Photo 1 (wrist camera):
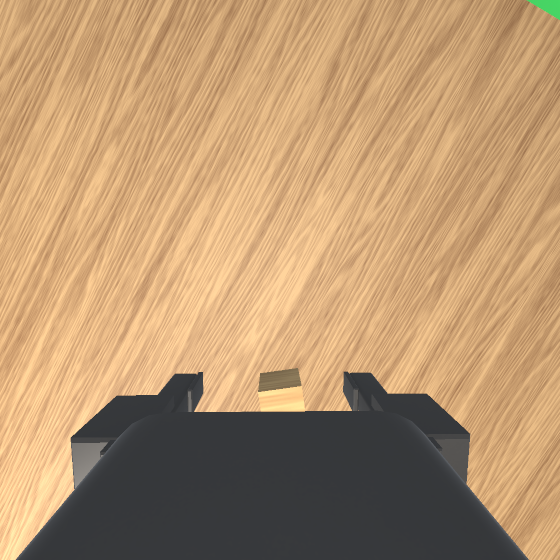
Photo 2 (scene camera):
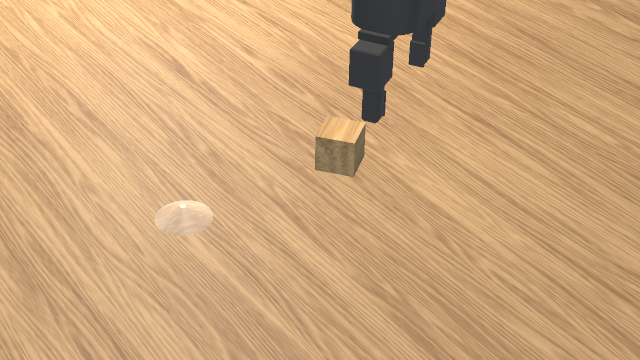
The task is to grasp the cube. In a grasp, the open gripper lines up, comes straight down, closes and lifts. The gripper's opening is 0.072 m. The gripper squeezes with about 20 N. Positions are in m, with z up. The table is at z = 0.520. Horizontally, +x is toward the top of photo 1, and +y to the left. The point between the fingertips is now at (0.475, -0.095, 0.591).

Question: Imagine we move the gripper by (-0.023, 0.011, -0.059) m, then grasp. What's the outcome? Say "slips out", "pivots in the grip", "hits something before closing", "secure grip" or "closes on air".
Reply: slips out

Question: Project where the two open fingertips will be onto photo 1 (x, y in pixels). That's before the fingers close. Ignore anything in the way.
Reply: (210, 375) and (308, 375)

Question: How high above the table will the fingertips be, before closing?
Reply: 0.011 m

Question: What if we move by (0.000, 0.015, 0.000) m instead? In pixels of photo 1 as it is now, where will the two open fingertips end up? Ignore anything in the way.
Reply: (174, 382) and (314, 381)

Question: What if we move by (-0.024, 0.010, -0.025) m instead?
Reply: (198, 401) and (316, 400)

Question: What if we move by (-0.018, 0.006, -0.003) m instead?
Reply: (195, 413) and (330, 412)

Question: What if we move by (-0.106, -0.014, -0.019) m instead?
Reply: (237, 531) and (353, 529)
